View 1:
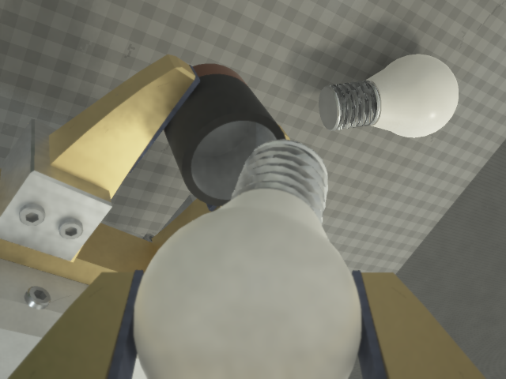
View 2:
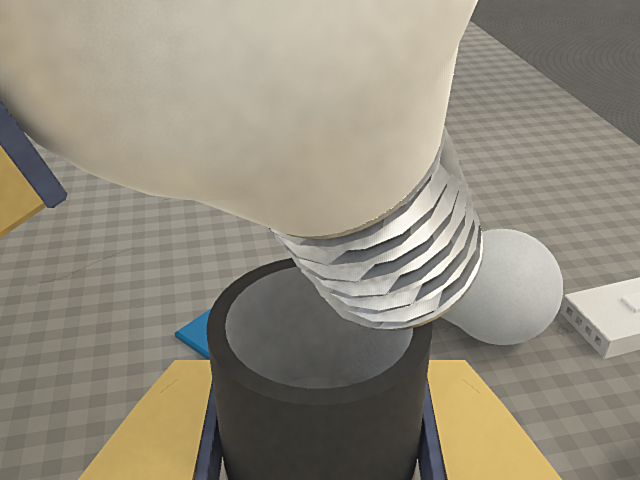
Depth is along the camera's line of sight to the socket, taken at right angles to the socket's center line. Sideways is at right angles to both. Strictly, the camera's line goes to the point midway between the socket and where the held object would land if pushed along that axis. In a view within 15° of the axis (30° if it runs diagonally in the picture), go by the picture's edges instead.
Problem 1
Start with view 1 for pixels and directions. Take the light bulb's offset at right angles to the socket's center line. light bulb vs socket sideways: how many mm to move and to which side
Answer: 6.9 mm, left
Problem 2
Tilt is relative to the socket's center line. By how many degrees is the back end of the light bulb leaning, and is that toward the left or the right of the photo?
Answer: 27°, toward the left.
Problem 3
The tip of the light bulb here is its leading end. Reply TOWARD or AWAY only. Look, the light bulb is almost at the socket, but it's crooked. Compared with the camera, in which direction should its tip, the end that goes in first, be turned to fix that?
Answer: TOWARD
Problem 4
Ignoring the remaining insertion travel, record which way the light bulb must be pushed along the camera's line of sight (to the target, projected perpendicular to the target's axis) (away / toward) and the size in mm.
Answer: Toward, 5.9 mm
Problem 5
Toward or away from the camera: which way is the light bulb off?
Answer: Away from the camera
